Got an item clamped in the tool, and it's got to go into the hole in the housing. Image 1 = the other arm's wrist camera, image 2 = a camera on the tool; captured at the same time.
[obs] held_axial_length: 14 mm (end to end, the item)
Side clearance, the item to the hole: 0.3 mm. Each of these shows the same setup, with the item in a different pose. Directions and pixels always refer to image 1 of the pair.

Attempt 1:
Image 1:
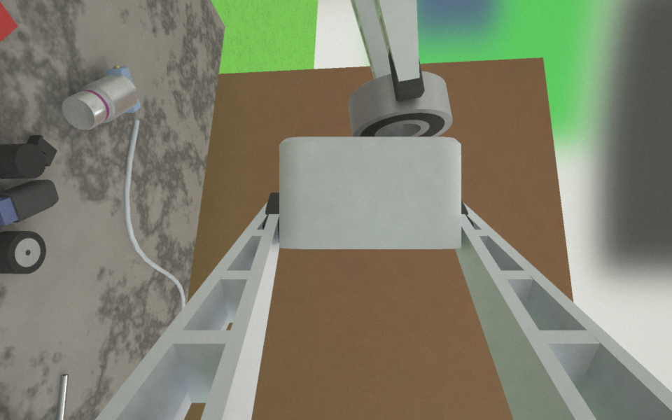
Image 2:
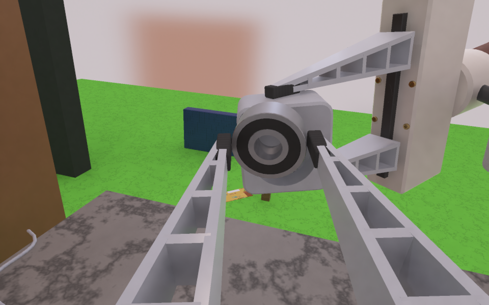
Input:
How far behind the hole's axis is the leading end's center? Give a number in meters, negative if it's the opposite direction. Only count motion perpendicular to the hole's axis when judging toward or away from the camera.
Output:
+0.009
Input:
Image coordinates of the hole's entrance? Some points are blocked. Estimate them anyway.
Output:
(355, 150)
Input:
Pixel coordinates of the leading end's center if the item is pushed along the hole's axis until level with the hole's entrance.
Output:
(401, 153)

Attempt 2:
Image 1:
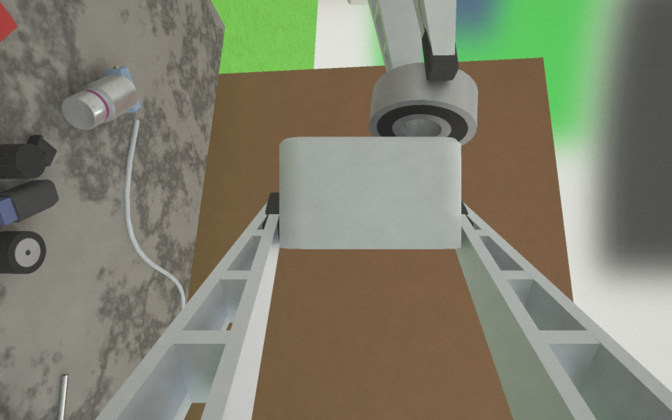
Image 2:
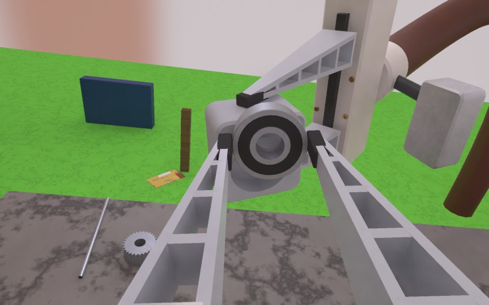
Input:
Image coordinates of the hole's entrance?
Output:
(355, 150)
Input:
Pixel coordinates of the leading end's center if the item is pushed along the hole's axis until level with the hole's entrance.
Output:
(421, 150)

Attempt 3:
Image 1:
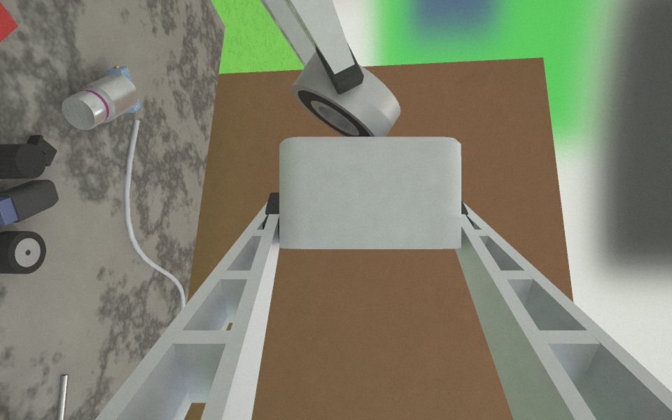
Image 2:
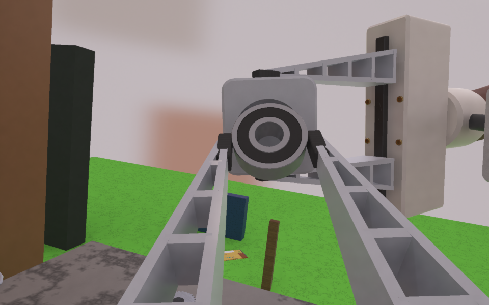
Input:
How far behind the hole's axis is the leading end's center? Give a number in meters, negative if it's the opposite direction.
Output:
0.000
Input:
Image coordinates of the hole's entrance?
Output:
(355, 150)
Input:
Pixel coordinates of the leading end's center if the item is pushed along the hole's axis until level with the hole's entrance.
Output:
(334, 150)

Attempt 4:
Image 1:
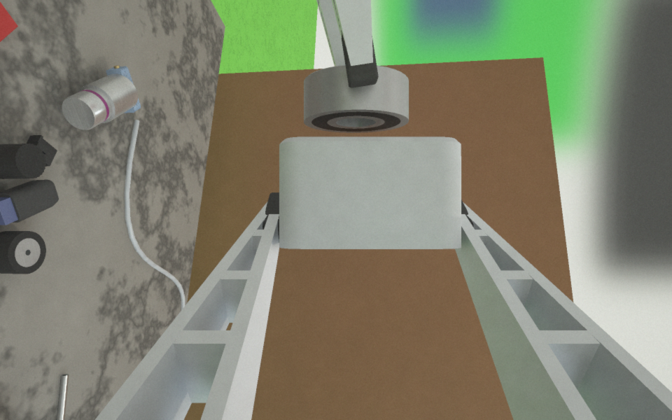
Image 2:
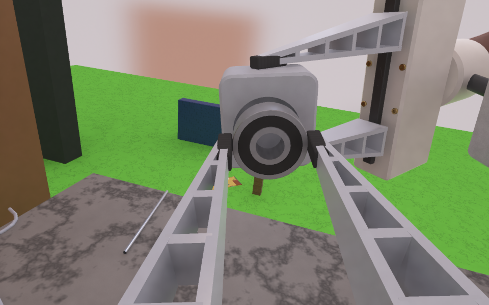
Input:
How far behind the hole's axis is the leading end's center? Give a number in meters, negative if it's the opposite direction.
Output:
0.000
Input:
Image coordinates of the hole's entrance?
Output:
(355, 150)
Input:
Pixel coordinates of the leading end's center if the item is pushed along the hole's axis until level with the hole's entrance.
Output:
(355, 150)

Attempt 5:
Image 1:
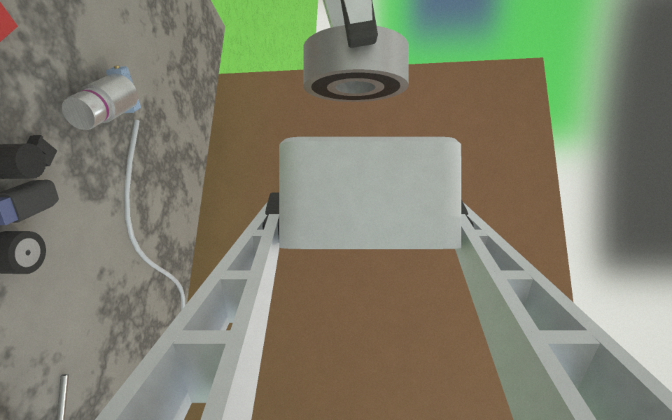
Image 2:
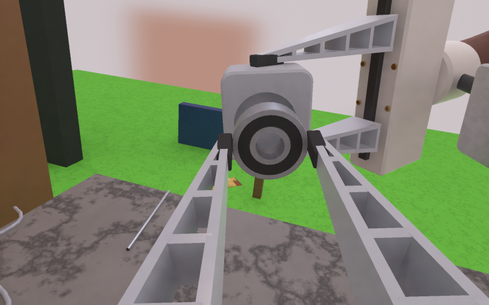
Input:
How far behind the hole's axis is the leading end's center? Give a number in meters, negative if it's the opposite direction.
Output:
0.000
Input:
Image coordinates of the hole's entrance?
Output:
(355, 150)
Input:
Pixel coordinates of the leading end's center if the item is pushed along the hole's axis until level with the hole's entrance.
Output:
(355, 150)

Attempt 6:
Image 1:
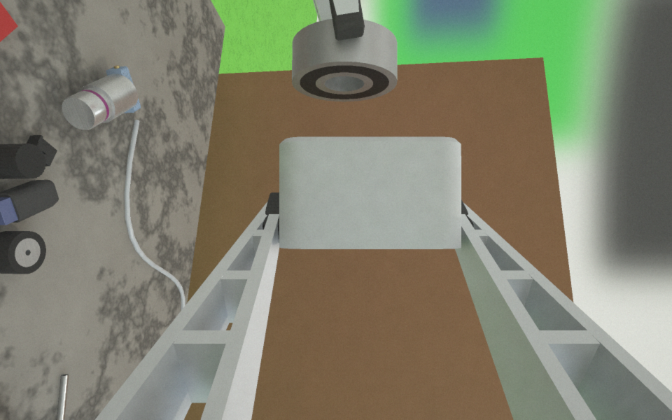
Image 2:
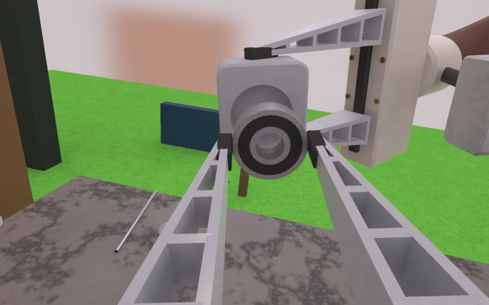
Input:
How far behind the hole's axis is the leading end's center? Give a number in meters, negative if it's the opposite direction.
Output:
-0.001
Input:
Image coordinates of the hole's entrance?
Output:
(355, 150)
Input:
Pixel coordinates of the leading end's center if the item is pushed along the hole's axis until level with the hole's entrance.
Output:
(344, 150)
